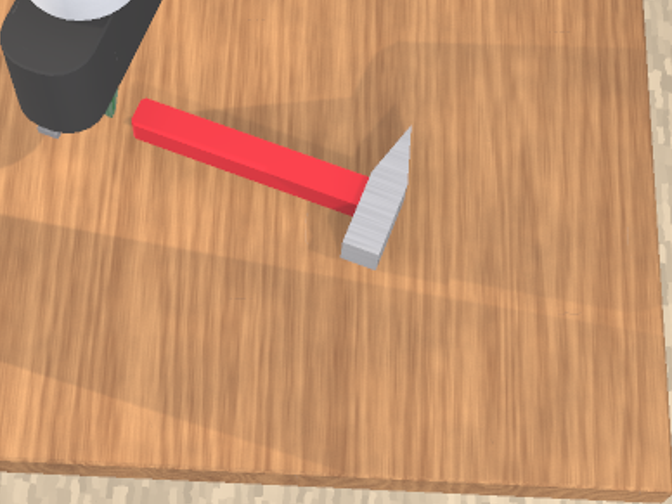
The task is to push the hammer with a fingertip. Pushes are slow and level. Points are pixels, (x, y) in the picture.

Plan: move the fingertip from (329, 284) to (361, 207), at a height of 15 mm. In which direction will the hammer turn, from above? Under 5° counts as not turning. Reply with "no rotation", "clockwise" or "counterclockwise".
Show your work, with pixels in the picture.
In the picture, it goes mostly up.
The center of mass is at (366, 201).
The push's line passes through the center of mass.
Pushing up, through the center of mass, slides it with almost no turn.
Answer: no rotation
